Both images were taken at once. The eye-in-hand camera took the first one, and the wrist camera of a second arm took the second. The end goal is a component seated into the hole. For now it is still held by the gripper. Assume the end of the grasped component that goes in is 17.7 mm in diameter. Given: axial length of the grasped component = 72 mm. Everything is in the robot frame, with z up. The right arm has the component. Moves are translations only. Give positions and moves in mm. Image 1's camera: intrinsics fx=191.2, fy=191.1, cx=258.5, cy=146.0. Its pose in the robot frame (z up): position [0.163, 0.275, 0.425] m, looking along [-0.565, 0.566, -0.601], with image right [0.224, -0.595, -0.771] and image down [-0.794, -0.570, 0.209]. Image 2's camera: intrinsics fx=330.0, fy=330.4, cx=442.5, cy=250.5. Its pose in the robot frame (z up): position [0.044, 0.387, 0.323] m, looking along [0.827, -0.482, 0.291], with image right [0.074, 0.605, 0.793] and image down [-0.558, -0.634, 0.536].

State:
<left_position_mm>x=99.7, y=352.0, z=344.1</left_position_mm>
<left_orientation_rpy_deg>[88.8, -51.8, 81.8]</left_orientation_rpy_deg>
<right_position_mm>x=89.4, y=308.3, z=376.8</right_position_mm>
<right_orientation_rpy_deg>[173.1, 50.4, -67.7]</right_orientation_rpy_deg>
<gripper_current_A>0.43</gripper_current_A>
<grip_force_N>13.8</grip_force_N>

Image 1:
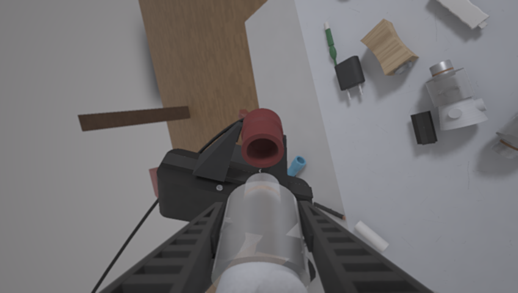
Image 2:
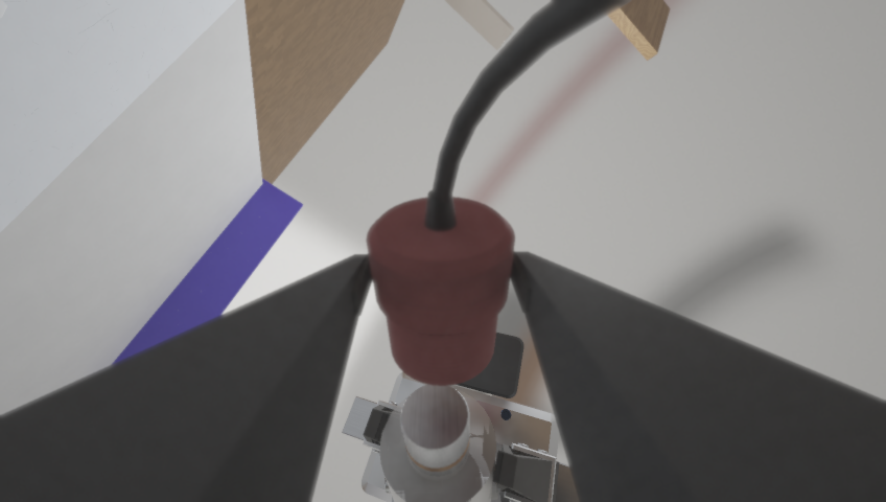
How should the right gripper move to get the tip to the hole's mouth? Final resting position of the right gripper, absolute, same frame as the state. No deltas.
x=97.2, y=324.1, z=366.5
